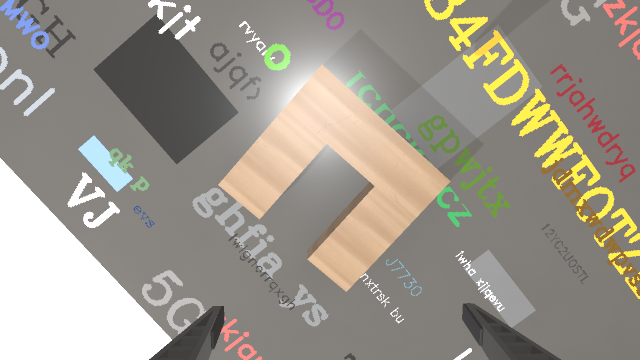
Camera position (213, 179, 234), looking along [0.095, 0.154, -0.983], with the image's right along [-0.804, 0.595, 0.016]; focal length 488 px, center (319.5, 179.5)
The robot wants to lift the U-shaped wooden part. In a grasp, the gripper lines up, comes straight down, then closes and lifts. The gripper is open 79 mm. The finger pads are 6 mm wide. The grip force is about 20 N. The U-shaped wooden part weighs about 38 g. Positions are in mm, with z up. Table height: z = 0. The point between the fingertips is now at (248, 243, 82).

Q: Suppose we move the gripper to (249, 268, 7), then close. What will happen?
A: A finger catches its edge, and pushes it aside.

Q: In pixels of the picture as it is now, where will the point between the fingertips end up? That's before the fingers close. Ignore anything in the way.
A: (361, 281)

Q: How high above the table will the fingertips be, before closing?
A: 7 mm

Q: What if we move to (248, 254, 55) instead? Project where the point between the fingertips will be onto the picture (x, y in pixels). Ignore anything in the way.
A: (355, 301)

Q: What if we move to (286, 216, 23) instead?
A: (231, 256)

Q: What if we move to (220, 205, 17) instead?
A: (333, 147)

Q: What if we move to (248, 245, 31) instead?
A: (339, 263)

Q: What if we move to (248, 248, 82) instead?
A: (352, 323)

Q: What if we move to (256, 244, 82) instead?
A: (326, 327)
